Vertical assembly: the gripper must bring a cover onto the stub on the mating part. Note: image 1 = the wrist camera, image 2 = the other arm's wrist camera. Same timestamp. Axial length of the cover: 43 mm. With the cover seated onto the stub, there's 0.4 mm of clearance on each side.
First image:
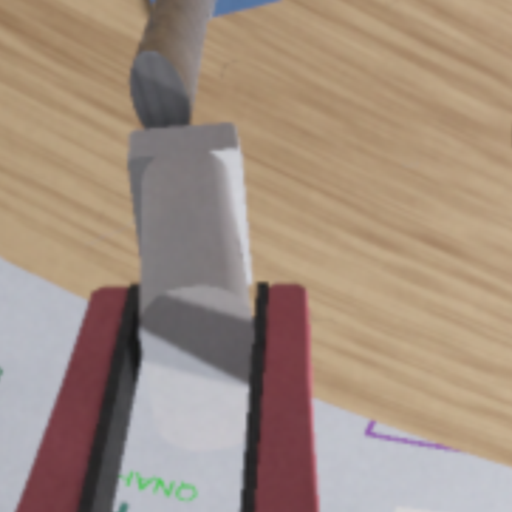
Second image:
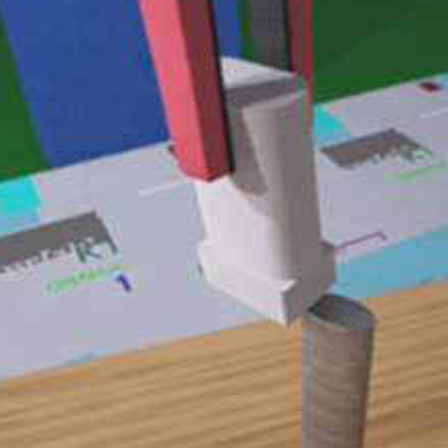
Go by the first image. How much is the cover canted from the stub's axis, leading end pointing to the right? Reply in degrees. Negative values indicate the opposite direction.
-6
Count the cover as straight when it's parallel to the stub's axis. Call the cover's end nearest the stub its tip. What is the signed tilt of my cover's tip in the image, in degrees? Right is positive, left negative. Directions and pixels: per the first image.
-6°
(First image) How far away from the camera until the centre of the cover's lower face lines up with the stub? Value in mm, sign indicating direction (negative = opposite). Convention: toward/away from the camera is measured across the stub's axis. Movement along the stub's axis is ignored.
-13.7
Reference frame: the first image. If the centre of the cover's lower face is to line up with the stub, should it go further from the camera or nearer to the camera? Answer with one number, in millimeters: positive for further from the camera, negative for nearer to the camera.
-13.7
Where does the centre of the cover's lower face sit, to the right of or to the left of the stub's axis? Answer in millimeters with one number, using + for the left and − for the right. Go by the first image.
-6.7
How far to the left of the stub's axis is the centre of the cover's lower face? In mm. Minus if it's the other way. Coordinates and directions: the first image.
-6.7
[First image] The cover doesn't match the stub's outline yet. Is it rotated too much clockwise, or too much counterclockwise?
It's rotated too much clockwise.
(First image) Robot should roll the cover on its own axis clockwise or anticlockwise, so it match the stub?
anticlockwise
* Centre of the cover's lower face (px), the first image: (189, 194)
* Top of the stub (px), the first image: (160, 100)
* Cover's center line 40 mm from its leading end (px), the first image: (201, 359)
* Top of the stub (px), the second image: (337, 309)
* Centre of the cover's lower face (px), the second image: (270, 280)
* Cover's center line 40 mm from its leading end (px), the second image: (239, 97)
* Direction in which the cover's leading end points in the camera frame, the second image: [0.11, 0.75, 0.65]
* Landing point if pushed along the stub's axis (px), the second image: (270, 285)
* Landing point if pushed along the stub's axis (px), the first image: (189, 190)
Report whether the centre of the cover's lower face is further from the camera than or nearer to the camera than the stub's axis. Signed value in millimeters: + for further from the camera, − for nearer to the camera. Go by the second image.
7.2
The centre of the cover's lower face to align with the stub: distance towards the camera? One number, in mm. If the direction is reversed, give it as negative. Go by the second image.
7.2
